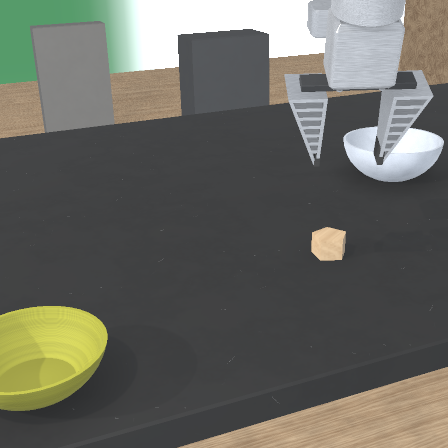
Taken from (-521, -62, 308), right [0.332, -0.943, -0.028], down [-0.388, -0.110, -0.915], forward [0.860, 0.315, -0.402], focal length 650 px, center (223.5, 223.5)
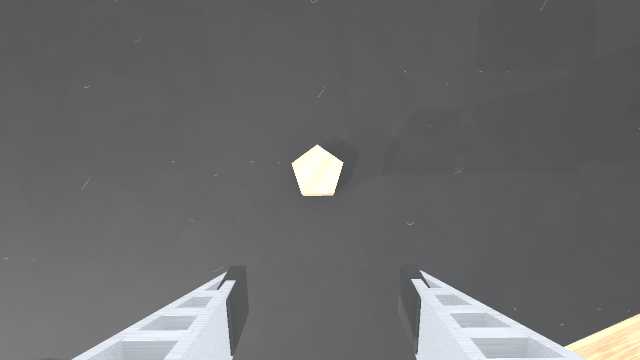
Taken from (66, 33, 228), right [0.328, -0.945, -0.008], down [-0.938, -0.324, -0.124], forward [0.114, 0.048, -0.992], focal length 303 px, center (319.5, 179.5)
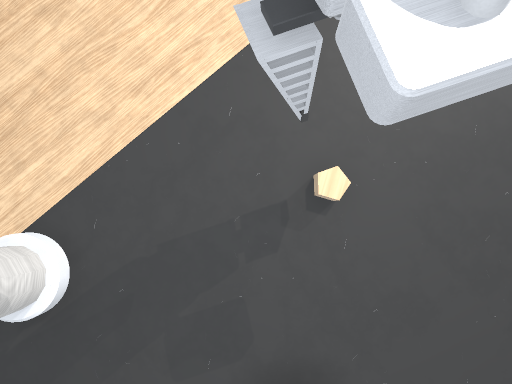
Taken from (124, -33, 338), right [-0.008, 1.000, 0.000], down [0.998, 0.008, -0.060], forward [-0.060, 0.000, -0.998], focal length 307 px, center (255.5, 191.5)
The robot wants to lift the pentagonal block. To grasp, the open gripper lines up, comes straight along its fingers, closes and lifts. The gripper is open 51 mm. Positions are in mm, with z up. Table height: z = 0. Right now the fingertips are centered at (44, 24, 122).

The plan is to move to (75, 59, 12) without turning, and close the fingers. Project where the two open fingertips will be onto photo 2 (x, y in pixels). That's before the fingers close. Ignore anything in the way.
(256, 194) and (327, 193)

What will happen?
A finger hits the pentagonal block on the way in.

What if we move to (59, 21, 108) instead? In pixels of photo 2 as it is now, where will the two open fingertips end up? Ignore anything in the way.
(278, 243) and (409, 242)

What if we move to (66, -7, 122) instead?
(356, 255) and (506, 253)

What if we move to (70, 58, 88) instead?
(218, 192) and (328, 190)

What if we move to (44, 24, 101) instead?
(260, 277) and (385, 276)

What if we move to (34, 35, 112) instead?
(217, 298) and (356, 296)

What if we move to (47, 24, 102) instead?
(262, 270) and (388, 269)
